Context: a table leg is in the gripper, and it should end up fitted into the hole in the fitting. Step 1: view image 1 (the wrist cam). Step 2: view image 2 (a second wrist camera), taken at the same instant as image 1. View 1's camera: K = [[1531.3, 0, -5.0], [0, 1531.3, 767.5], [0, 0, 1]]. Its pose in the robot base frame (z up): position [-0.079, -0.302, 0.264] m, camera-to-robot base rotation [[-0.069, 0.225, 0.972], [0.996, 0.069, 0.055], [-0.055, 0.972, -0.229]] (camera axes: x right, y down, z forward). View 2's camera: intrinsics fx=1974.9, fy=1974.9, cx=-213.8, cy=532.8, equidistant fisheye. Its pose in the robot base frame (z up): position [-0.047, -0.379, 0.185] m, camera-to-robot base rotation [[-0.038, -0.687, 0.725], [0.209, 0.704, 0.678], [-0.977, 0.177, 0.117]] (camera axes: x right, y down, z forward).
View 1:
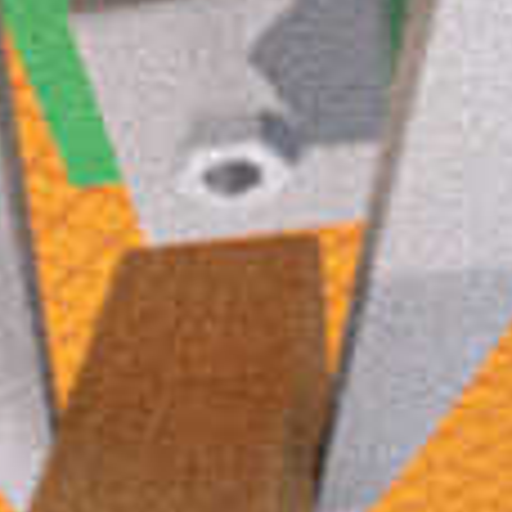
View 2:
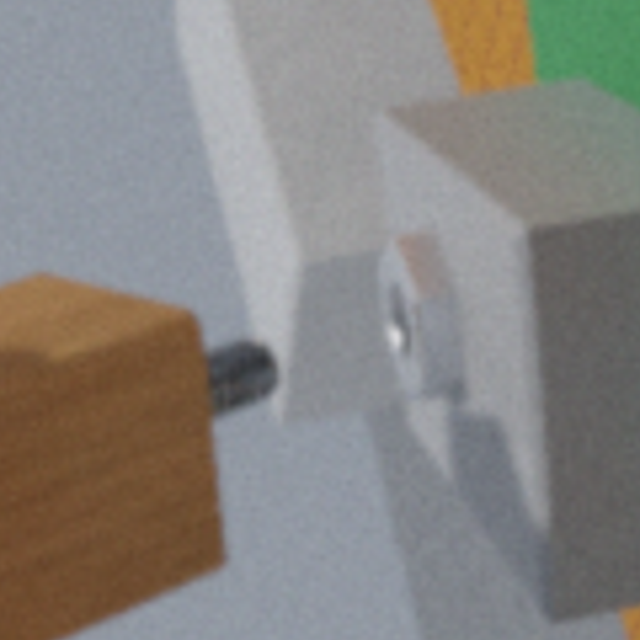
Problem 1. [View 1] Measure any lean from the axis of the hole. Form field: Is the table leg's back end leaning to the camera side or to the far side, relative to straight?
The back end leans 31° to the camera side.
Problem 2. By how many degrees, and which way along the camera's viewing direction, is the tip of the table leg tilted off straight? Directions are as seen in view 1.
31° away from the camera
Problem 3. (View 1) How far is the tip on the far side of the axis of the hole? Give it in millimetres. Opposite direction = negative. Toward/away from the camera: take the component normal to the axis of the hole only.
-1.1
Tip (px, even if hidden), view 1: (242, 269)
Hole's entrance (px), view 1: (233, 178)
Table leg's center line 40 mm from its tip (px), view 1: (196, 458)
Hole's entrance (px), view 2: (399, 321)
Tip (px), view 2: (259, 366)
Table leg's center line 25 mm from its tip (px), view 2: (33, 454)
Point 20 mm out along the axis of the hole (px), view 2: (181, 360)
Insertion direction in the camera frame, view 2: [0.98, -0.18, -0.12]
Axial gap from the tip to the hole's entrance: 13.3 mm
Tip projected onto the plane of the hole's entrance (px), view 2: (403, 340)
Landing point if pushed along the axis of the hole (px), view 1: (244, 172)
